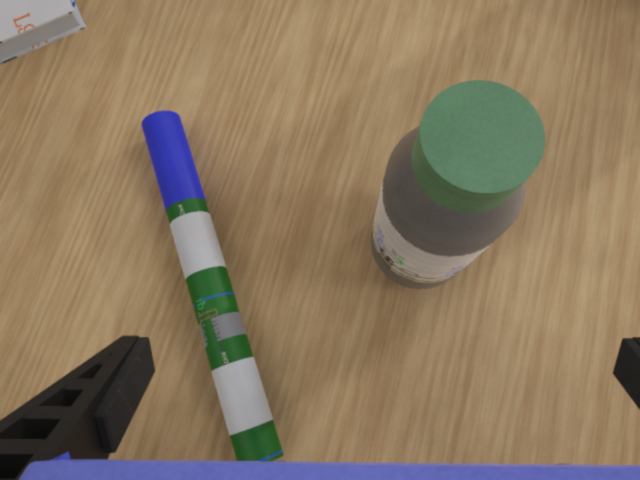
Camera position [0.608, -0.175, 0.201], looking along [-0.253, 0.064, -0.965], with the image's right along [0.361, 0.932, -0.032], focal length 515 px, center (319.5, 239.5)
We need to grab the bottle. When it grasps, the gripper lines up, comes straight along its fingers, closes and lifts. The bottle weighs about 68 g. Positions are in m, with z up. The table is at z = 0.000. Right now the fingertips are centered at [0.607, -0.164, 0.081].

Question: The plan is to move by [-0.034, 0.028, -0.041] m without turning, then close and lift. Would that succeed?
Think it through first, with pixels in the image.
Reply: Open fingertips: [248, 229] and [574, 228]
Their height above the table: 0.040 m
Way in: clear.
The fingers overlap it by 0.026 m from their tips.
Width at the pads: 0.037 m
Once gripped, the pads press on it about 10° from head-on.
Weight: about 68 g
Center of mass: [438, 207]
The pads can hold that.
Answer: Yes

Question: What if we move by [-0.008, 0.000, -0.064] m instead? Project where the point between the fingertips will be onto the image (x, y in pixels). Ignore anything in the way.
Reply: [356, 340]

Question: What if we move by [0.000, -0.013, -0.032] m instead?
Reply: [328, 376]

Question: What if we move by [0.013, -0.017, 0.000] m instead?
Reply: [335, 440]

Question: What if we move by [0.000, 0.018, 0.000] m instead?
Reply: [453, 325]
